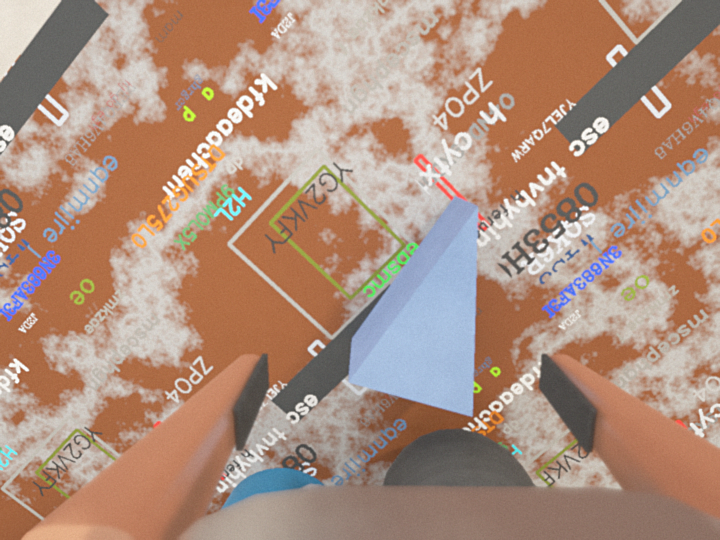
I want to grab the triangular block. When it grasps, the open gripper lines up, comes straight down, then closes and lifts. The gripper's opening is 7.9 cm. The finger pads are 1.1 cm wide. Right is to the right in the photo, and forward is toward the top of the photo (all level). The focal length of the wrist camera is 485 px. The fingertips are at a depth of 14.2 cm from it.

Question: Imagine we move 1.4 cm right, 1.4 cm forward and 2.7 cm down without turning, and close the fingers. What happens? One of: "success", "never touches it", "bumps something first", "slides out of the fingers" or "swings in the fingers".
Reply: never touches it

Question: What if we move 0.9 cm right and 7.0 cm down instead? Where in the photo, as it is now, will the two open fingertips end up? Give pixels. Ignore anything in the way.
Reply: (321, 300) and (504, 300)

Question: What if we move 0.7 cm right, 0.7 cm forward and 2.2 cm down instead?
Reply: (302, 321) and (540, 321)
